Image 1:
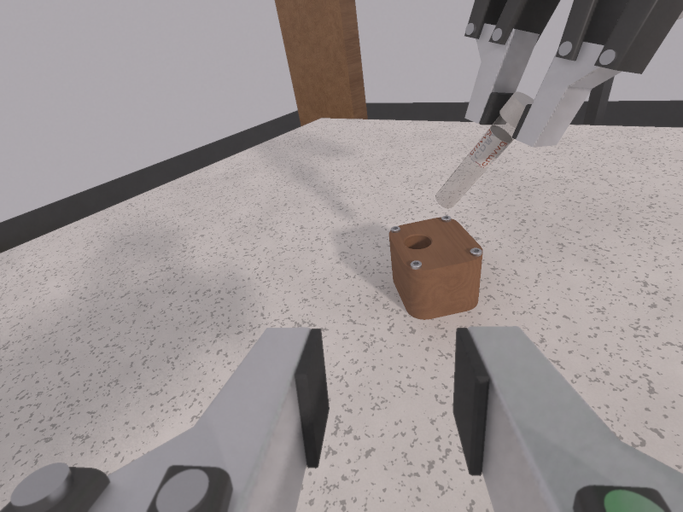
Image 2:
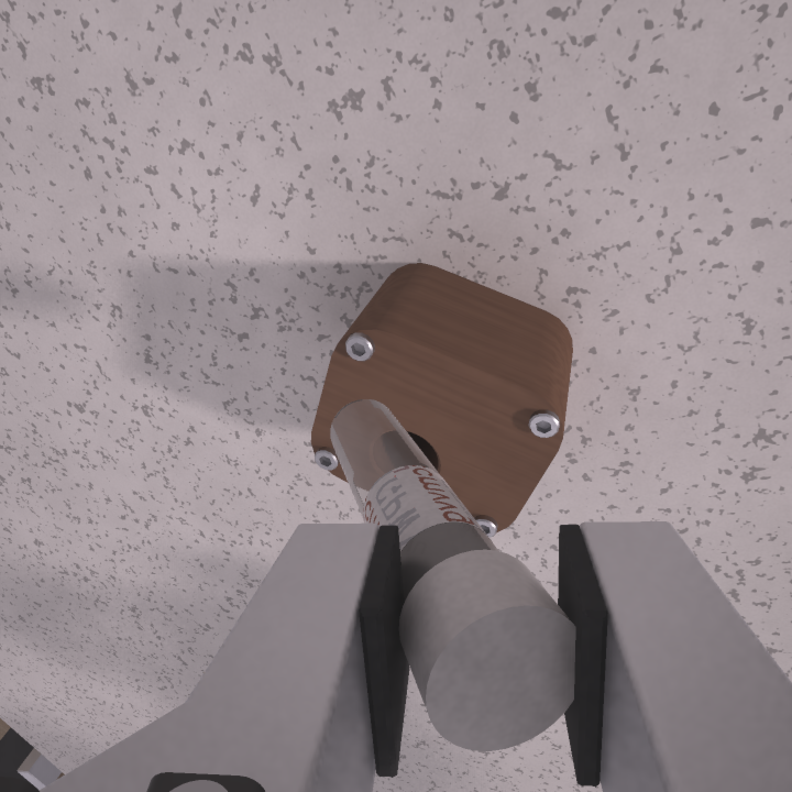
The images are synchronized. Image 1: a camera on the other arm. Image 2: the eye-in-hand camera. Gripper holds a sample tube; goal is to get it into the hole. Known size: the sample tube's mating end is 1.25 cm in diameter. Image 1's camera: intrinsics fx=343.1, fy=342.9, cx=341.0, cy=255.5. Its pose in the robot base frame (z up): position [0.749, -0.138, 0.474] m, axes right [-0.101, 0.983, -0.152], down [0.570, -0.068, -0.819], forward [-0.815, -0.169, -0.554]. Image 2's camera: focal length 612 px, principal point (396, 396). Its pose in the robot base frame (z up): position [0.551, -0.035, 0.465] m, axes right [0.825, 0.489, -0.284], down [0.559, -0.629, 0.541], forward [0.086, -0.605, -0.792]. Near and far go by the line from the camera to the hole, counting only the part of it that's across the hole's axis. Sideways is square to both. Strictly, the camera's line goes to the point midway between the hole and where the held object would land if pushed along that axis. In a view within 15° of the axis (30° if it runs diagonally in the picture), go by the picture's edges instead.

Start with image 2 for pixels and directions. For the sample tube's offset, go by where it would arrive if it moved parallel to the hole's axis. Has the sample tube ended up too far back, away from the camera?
No
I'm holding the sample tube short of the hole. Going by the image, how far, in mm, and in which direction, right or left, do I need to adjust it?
10.4 mm, right
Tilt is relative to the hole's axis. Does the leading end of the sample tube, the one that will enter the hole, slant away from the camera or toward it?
away
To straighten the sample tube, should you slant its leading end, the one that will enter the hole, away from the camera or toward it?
toward
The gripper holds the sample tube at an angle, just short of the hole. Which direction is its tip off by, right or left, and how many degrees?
Left, 21 degrees
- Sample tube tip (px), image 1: (443, 201)
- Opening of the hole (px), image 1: (417, 241)
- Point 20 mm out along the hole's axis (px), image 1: (416, 211)
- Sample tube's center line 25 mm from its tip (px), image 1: (470, 169)
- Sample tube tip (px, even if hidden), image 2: (362, 429)
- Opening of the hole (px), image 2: (404, 460)
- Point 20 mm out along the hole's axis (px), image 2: (377, 521)
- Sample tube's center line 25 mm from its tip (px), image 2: (395, 485)
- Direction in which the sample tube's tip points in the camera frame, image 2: [-0.24, -0.28, 0.93]
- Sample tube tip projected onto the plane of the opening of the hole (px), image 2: (390, 379)
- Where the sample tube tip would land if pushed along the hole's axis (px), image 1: (443, 227)
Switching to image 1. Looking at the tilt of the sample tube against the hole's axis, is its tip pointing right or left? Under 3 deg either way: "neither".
Left
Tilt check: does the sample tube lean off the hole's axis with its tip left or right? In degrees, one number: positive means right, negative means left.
-32
